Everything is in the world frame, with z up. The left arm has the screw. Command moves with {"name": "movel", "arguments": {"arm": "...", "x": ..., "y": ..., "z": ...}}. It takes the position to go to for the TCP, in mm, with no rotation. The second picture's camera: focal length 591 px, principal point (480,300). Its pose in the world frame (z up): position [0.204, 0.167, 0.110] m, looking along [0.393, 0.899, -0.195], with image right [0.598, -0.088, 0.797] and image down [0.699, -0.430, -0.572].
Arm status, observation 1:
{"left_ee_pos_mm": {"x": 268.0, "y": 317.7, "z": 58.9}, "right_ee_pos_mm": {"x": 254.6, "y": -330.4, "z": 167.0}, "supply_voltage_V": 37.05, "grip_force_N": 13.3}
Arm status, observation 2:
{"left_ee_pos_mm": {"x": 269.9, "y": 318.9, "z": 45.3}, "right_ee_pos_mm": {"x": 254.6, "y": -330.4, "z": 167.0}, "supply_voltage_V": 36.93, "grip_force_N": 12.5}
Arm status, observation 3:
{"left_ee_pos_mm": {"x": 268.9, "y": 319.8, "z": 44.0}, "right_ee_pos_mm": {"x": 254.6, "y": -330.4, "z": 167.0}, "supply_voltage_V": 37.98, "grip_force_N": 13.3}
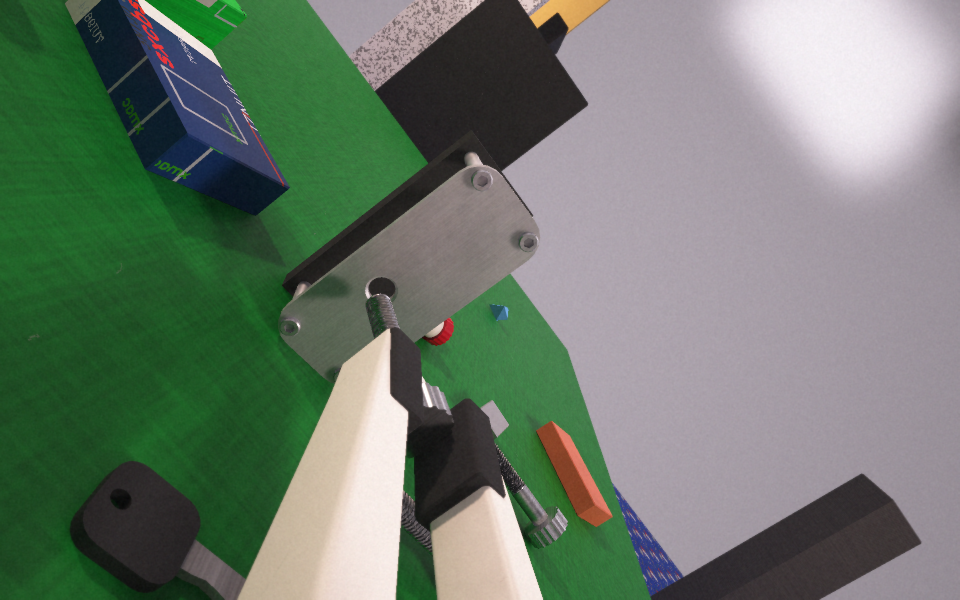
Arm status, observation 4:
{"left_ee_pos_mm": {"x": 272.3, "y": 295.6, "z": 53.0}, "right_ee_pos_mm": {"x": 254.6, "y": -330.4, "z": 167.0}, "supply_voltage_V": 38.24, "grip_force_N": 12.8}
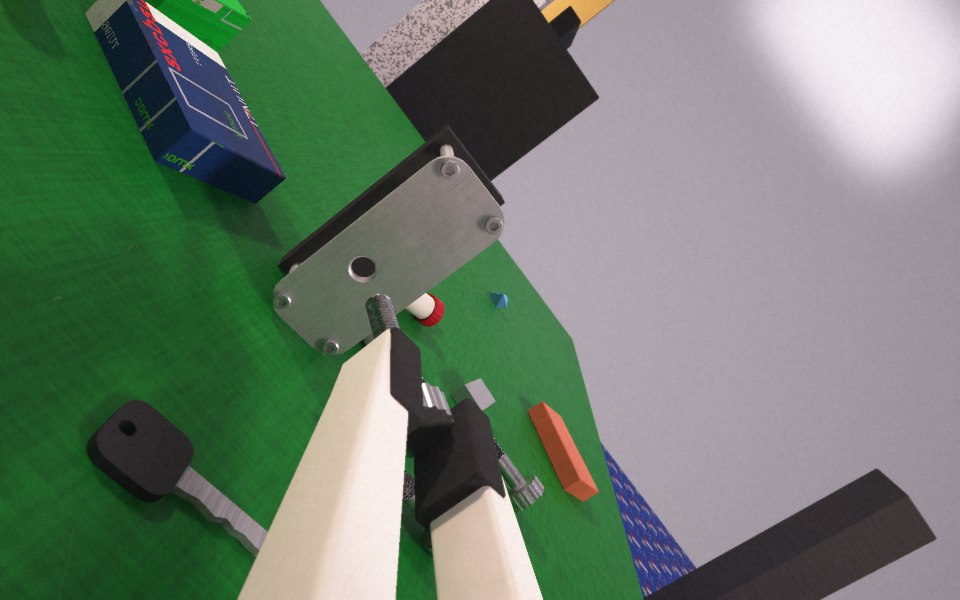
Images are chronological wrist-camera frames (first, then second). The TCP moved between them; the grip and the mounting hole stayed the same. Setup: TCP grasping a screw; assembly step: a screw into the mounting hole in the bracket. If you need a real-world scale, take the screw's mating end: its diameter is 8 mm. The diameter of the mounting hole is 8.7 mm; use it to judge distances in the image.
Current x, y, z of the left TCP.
{"x": 272.3, "y": 295.6, "z": 53.0}

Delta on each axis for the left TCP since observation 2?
{"x": 2.4, "y": -23.3, "z": 7.7}
